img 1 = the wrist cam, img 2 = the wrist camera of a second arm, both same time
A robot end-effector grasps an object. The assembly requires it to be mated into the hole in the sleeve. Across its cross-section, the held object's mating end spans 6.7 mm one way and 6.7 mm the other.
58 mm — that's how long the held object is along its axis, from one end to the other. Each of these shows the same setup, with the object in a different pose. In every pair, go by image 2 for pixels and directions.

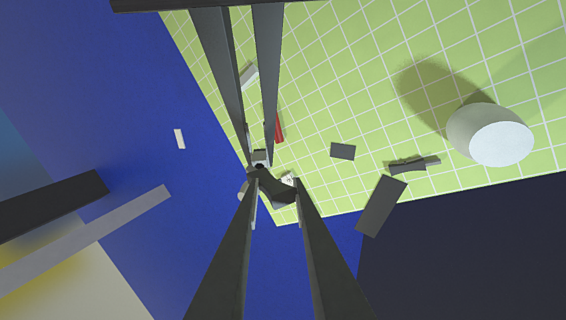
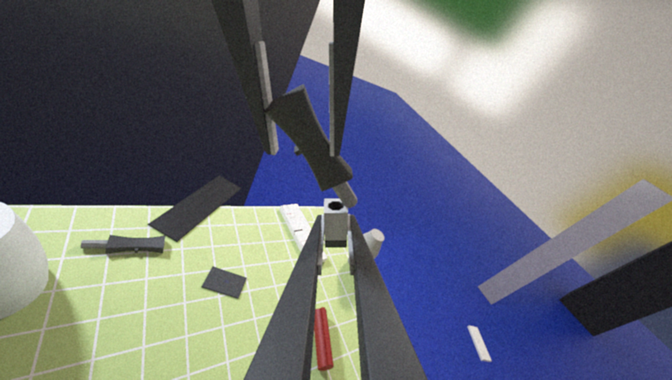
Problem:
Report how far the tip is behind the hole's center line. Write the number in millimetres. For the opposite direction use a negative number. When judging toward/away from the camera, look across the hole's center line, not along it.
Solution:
0

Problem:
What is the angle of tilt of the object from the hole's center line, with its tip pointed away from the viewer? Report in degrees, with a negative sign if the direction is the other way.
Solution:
11
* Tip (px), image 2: (351, 202)
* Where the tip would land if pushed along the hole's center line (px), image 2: (351, 205)

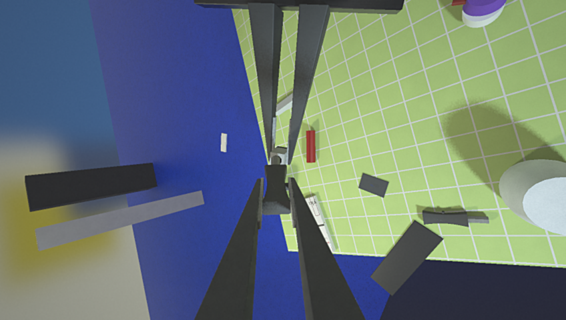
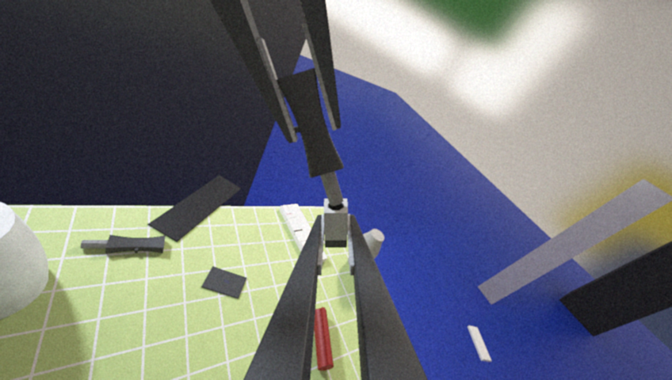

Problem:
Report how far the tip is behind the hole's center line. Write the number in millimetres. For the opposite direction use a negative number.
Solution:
-2

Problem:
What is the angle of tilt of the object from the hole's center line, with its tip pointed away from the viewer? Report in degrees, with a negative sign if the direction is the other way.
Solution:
-9
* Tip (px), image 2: (336, 202)
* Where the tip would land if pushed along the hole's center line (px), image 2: (336, 207)
